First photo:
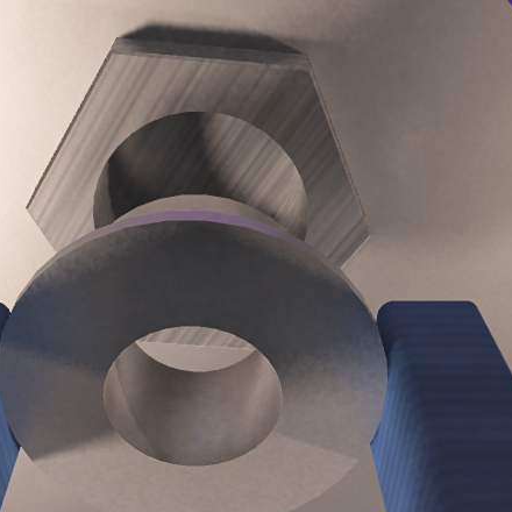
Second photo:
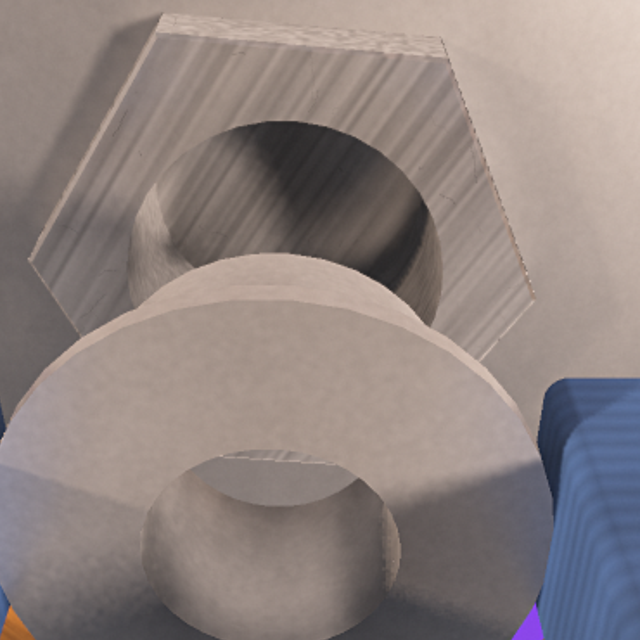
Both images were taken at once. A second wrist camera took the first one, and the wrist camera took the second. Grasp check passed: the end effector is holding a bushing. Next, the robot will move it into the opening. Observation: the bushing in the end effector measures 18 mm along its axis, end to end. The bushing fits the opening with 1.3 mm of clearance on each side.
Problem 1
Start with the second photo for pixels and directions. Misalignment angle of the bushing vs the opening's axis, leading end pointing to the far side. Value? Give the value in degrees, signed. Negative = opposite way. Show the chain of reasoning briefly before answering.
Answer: If it were straight, the bushing would be seen about 33° from end-on
It's seen about 33° from end-on
Its rear end leans 33 - 33 = 0°
=> 0
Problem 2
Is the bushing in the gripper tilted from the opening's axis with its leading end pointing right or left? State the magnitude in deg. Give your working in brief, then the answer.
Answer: Leading end at [277, 419]
10 mm back along its center line: [273, 489]
If it were straight, that would be at [273, 489]
The difference has a component of 0.0 px right
At about 12.7 px/mm, that's 0.0 / 12.7 = 0.0 mm
Its rear end leans asin(0.0 / 10) = 0° that way
=> 0°
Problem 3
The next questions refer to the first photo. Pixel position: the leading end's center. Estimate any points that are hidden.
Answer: [197, 310]
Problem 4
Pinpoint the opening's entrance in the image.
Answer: [200, 222]
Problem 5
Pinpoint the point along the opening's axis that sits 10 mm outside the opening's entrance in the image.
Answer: [199, 253]
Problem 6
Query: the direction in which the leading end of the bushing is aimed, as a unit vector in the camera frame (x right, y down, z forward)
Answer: [0.00, -0.64, 0.77]
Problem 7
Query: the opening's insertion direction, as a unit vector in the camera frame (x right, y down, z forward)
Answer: [0.00, -0.64, 0.77]
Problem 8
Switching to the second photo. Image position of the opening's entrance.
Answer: [285, 282]
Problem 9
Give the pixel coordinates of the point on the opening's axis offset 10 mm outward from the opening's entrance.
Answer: [283, 328]
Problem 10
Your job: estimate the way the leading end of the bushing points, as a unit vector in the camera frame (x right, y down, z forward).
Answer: [0.00, -0.64, 0.77]
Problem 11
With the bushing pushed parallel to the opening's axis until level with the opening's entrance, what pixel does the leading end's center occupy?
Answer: [283, 283]
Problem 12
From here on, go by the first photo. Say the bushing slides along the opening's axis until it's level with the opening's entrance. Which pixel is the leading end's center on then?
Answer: [202, 221]
